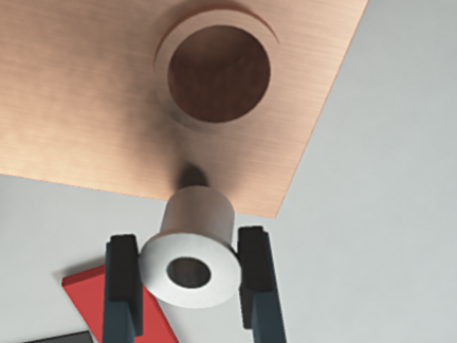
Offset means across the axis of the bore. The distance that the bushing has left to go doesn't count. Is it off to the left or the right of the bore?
left
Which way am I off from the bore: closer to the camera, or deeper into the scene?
Deeper into the scene.
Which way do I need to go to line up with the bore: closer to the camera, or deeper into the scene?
Closer to the camera.
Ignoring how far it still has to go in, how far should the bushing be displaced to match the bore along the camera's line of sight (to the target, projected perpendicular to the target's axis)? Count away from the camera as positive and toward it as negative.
-35.3 mm
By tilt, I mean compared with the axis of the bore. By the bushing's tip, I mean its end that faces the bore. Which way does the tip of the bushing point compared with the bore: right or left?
Right
